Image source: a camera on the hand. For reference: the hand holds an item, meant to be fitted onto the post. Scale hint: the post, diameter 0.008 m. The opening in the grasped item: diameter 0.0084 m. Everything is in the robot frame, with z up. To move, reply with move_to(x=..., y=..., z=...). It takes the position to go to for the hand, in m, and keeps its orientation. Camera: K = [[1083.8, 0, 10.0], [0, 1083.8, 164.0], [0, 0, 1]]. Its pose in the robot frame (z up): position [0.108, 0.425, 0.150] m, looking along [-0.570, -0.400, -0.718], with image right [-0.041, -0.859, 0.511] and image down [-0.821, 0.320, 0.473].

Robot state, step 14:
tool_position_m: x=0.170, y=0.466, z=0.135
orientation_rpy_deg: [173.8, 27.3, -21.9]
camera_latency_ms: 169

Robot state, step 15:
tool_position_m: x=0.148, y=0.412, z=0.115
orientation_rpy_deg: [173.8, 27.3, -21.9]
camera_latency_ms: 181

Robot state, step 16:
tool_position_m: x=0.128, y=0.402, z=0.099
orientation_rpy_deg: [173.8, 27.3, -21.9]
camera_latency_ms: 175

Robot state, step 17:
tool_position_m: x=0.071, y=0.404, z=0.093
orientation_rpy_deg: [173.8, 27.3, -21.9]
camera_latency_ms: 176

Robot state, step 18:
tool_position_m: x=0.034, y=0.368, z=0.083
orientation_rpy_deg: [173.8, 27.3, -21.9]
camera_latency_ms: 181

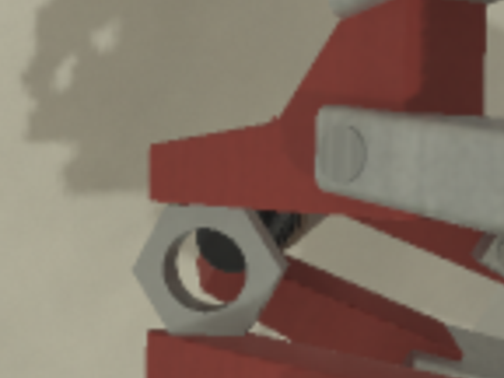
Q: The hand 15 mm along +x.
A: move_to(x=0.049, y=0.368, z=0.083)
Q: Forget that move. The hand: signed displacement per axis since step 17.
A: x=-0.037, y=-0.036, z=-0.010
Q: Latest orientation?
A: [173.8, 27.3, -21.9]
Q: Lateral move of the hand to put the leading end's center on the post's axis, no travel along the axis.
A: move_to(x=0.035, y=0.368, z=0.082)
